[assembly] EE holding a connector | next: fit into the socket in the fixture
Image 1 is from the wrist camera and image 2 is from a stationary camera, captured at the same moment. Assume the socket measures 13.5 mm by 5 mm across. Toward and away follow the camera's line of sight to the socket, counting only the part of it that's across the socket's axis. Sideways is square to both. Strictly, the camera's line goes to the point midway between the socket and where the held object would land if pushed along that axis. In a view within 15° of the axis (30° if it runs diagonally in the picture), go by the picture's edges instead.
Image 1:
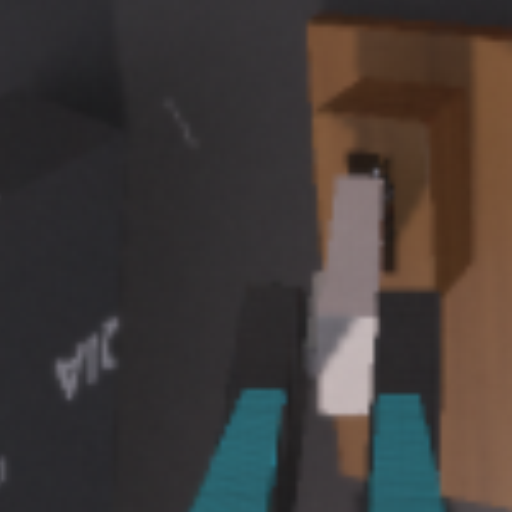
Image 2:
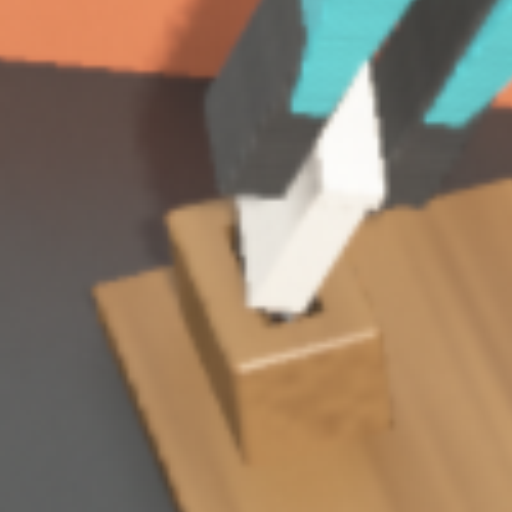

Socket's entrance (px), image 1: (372, 213)
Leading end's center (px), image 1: (359, 222)
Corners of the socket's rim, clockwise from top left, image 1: (345, 149), (391, 155), (398, 275), (353, 267)
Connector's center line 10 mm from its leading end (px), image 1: (353, 294)
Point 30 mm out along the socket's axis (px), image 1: (218, 349)
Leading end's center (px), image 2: (267, 244)
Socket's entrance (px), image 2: (273, 269)
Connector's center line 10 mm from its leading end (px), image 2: (307, 178)
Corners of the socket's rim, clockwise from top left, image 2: (221, 226), (280, 211), (325, 312), (265, 328)
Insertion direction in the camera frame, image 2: [-0.02, 0.76, 0.65]
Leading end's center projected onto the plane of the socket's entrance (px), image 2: (270, 268)
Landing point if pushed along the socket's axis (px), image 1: (370, 211)
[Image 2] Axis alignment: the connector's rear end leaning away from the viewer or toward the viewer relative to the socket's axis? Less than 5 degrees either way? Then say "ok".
Toward
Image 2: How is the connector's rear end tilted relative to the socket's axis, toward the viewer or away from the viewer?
Toward
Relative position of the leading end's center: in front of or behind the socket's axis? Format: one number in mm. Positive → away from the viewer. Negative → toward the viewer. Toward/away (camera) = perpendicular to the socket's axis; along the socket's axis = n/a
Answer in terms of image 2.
0.1
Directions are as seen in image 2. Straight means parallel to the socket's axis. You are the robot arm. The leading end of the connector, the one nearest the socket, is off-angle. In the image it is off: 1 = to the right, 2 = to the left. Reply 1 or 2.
2
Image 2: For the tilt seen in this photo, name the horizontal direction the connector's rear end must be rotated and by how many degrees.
Left, 23°
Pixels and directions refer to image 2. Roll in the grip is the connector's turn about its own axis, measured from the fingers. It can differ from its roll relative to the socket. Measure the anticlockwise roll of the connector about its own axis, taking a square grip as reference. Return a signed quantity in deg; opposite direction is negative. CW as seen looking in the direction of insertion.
-3
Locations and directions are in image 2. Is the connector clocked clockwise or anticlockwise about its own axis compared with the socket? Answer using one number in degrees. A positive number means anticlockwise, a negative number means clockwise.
-9
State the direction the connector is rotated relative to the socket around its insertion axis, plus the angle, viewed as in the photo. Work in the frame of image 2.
clockwise, 9°
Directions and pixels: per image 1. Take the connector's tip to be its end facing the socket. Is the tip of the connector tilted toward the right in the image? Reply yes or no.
no
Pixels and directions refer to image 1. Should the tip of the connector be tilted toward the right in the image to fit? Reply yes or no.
yes
